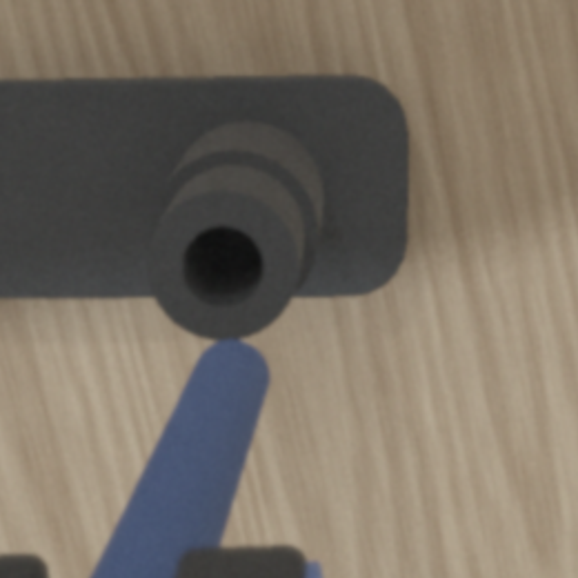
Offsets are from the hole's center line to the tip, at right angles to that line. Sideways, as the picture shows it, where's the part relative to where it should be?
Too far right

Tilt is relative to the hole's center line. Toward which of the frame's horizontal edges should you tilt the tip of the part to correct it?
Toward the top edge

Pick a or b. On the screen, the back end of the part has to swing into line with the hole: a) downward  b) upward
a

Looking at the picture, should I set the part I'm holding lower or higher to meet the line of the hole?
higher

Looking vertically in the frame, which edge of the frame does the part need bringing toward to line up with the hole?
The top edge
